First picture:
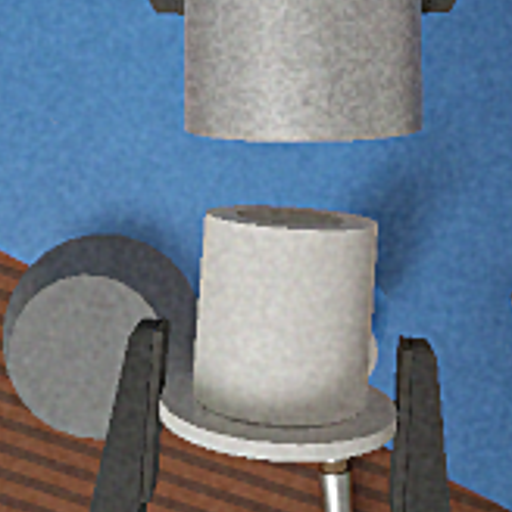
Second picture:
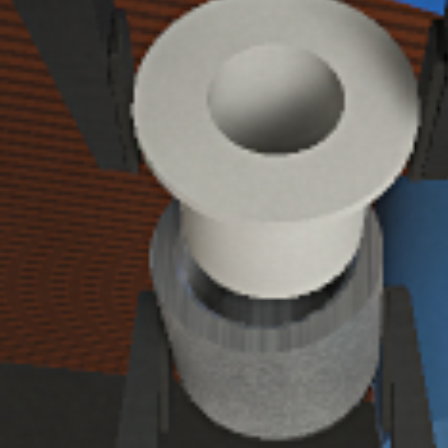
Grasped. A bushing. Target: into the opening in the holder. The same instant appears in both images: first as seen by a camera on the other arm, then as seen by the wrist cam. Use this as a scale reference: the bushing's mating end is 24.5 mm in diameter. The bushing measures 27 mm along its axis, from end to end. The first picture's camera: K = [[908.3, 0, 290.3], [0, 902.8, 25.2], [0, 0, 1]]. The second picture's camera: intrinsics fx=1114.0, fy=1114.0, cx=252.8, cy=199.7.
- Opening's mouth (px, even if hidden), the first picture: [303, 126]
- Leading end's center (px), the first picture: [291, 216]
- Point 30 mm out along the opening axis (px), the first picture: [305, 331]
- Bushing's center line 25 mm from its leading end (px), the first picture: [279, 396]
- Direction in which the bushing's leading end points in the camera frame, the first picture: [0.07, -0.99, 0.08]
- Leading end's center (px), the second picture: [272, 217]
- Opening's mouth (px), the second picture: [265, 248]
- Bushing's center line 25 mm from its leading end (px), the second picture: [275, 110]
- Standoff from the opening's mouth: 13 mm
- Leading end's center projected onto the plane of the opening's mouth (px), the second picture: [277, 267]
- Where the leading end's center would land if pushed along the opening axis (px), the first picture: [290, 129]
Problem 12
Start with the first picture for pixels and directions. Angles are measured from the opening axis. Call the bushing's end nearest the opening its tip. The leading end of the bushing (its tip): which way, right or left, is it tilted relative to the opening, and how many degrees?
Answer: Right, 4°
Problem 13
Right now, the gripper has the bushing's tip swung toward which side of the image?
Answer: Right
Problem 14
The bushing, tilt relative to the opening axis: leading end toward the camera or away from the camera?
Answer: Away
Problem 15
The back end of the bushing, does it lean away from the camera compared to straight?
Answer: No
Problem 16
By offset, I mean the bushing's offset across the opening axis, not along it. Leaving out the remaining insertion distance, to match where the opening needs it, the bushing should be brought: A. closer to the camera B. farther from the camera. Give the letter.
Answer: B
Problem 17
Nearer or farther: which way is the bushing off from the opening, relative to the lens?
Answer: Nearer
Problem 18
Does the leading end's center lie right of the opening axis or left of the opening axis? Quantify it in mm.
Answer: Left, 2 mm
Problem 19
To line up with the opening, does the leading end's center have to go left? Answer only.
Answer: No
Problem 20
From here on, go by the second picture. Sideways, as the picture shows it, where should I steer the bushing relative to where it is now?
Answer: Further left
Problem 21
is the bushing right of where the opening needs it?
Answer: yes
